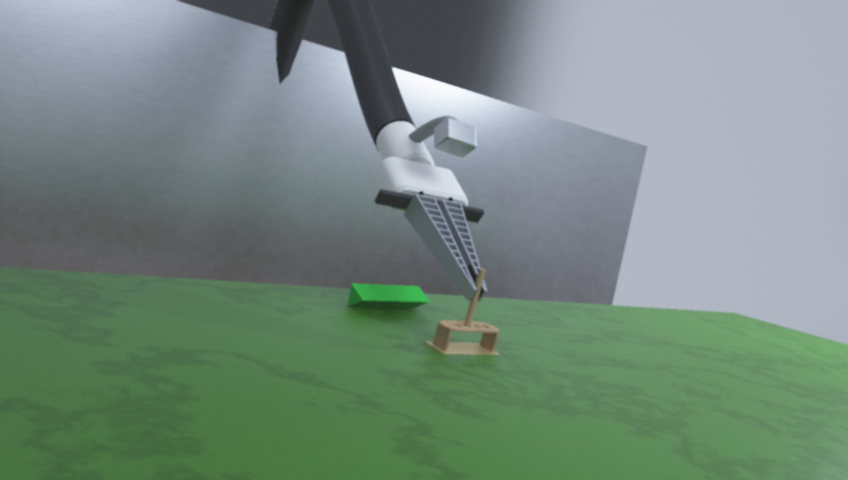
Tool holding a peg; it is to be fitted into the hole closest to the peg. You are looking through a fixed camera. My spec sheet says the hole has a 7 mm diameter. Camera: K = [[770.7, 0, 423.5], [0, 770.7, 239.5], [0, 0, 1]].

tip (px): [467, 325]
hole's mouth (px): [467, 325]
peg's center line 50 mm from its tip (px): [482, 270]
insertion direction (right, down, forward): [-0.25, 0.96, 0.15]
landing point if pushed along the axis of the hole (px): [467, 325]
